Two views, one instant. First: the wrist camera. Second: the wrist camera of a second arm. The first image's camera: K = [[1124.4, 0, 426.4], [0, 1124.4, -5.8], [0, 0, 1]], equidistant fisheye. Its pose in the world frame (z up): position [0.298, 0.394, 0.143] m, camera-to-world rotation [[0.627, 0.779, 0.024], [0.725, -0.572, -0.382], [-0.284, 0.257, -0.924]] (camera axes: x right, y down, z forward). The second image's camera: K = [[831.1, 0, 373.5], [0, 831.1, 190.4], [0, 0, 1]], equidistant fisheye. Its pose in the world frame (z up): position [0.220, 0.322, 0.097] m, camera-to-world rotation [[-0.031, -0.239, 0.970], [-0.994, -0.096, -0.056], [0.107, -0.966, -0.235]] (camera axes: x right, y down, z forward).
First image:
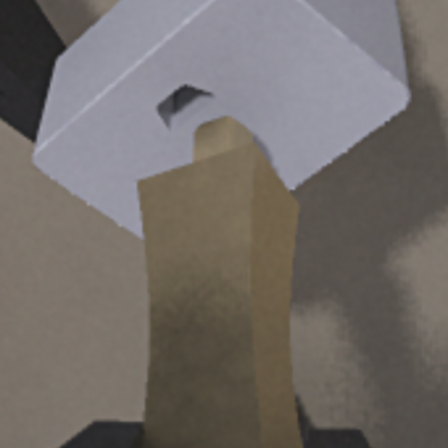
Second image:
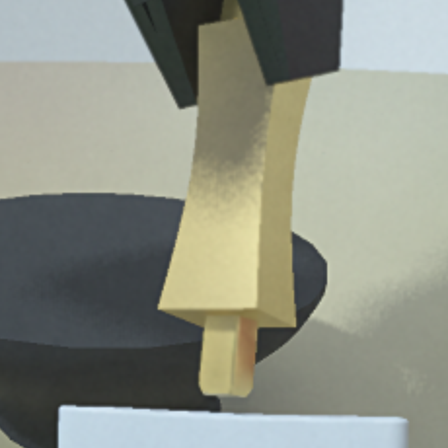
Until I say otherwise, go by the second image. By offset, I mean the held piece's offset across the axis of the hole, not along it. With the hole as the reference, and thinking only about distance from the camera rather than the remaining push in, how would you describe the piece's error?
Further from the camera than the target
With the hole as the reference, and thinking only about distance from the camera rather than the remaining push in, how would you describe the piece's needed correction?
Closer to the camera
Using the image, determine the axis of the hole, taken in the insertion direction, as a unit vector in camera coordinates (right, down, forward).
[-0.01, 0.97, -0.26]
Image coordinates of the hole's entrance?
(233, 415)
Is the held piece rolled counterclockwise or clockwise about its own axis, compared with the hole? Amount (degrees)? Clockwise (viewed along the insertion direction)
Clockwise, 21 degrees
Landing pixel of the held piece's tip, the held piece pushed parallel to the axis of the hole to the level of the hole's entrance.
(220, 414)
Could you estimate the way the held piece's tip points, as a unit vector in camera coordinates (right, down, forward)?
[-0.05, 0.94, -0.35]
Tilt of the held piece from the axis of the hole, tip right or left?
Left
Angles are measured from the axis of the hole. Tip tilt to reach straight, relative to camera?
5° away from the camera.
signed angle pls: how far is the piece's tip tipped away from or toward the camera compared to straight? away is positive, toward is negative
-5°
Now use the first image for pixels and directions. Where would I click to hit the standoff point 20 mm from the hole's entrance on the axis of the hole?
(167, 256)
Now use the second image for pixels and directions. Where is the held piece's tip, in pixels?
(221, 394)
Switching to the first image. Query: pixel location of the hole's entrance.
(182, 105)
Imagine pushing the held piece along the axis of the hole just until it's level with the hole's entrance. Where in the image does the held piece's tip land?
(219, 114)
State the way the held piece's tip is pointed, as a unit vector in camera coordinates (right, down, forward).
[-0.13, -0.64, 0.76]
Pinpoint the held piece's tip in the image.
(218, 127)
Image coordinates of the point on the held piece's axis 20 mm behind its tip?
(219, 298)
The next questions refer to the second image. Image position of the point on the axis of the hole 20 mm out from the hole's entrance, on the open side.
(239, 223)
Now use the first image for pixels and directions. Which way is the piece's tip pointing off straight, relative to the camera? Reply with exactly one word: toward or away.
toward
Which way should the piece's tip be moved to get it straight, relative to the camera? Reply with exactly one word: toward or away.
away
